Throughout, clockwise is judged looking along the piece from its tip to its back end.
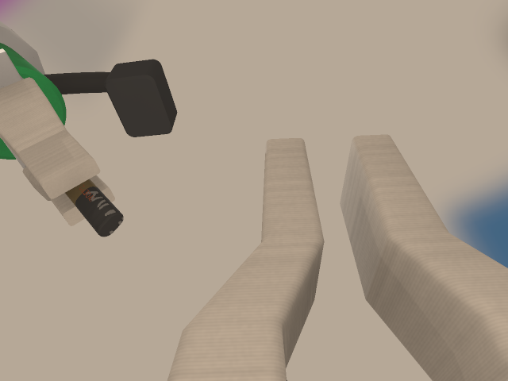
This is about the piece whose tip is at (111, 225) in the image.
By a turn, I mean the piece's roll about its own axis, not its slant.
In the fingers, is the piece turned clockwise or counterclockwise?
counterclockwise
